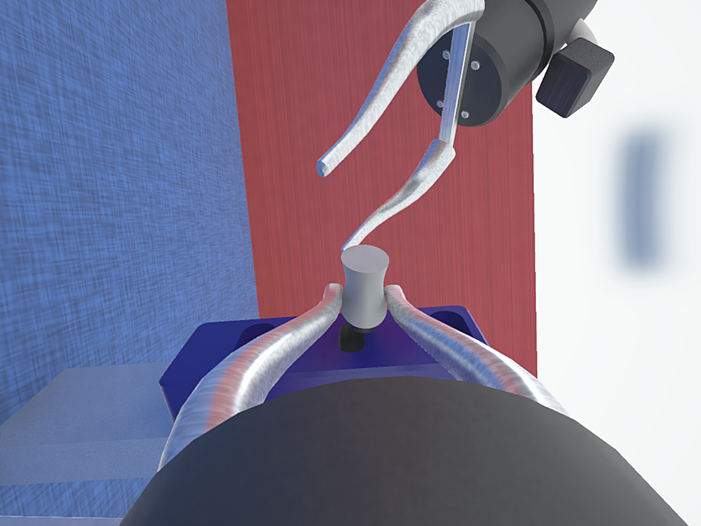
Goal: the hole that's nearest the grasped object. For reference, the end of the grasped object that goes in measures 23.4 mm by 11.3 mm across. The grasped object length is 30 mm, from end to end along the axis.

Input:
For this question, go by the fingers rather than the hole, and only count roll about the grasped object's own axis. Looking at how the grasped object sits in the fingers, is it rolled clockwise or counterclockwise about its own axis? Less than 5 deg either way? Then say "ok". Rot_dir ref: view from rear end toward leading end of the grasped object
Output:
ok
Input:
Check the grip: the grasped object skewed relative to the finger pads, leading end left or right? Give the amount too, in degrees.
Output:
0.0 deg
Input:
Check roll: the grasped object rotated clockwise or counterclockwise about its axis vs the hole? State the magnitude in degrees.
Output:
0.0 deg
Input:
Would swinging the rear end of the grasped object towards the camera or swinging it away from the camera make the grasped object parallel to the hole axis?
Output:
Towards
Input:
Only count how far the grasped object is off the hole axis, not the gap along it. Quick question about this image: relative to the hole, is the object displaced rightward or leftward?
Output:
It's displaced rightward.
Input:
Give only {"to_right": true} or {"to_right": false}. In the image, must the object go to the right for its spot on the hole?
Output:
{"to_right": false}
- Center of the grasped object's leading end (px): [362, 322]
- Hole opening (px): [351, 336]
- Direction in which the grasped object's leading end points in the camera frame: [-0.03, 0.97, 0.24]
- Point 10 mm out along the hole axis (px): [349, 317]
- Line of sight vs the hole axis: 55.9 deg
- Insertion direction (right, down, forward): [0.07, 0.92, 0.38]
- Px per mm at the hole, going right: 2.2
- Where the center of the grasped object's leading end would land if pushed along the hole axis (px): [363, 335]
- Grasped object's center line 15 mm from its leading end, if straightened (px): [360, 292]
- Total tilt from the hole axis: 10.4 deg
